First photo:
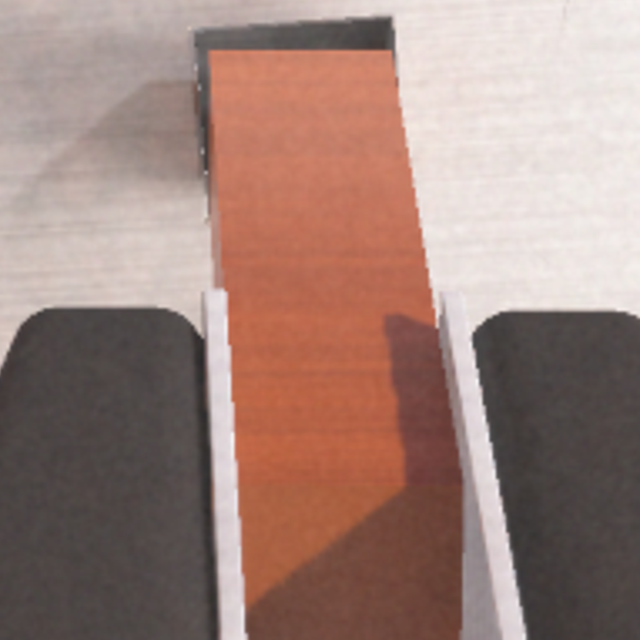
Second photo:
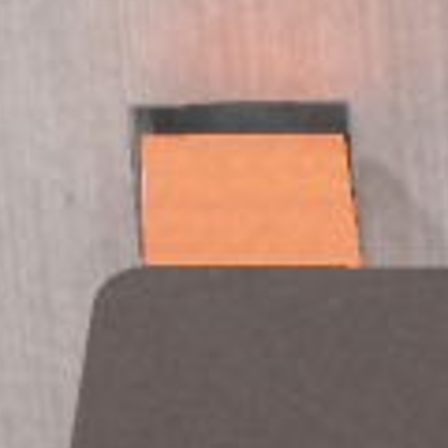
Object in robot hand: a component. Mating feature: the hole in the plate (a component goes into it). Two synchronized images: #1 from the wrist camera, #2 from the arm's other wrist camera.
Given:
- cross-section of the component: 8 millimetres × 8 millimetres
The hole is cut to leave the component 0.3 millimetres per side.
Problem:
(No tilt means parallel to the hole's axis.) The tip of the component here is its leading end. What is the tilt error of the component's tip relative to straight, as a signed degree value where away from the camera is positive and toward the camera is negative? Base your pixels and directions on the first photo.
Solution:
-7°

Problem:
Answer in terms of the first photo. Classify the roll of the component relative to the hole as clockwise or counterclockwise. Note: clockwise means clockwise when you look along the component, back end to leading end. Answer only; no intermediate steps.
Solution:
clockwise

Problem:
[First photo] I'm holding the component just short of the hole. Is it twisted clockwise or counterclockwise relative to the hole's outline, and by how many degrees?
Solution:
Clockwise, 4 degrees.

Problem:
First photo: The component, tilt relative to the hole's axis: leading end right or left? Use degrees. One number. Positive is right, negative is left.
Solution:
1

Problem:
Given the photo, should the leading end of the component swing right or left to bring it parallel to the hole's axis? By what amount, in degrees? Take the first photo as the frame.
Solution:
1° left
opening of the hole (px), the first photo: (297, 119)
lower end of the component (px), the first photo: (299, 133)
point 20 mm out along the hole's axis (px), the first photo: (319, 263)
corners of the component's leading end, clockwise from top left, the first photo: (209, 50), (391, 50), (389, 215), (209, 214)
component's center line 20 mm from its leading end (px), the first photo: (321, 337)
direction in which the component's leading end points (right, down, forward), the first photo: [0.10, -0.32, 0.94]
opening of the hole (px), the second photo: (246, 205)
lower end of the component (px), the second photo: (242, 226)
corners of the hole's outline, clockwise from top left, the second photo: (132, 108), (347, 104), (361, 301), (148, 302)
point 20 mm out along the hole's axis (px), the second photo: (197, 430)
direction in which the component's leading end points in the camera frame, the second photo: [0.10, -0.32, 0.94]
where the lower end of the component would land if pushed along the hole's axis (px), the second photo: (247, 205)
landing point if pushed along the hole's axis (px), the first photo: (297, 119)

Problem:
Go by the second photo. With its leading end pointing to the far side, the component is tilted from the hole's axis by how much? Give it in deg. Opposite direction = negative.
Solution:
1
